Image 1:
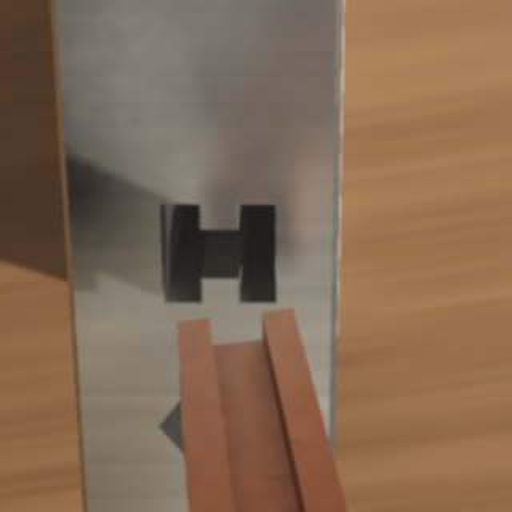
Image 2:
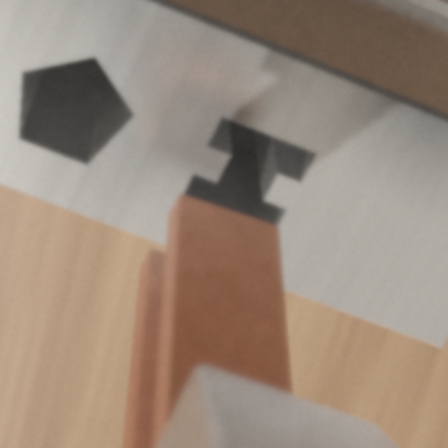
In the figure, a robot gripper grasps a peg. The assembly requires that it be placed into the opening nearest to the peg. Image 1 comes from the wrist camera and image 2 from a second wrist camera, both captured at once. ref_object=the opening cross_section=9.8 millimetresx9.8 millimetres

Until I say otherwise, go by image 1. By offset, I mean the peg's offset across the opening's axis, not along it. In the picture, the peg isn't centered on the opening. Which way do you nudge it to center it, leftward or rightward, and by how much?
Leftward, 2.5 mm

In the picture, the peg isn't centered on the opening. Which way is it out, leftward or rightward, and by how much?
Rightward, 2.5 mm

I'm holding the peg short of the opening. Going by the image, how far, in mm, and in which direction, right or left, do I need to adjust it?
2.5 mm, left

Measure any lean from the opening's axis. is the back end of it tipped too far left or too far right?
right

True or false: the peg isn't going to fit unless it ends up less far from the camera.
True

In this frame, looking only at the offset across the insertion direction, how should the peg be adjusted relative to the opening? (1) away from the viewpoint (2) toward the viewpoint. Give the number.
2

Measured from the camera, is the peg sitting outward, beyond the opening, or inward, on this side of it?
Outward

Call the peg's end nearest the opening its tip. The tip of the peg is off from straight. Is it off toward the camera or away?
away

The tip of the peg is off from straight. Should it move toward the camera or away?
toward

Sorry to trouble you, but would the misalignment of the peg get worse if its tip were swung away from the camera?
Yes
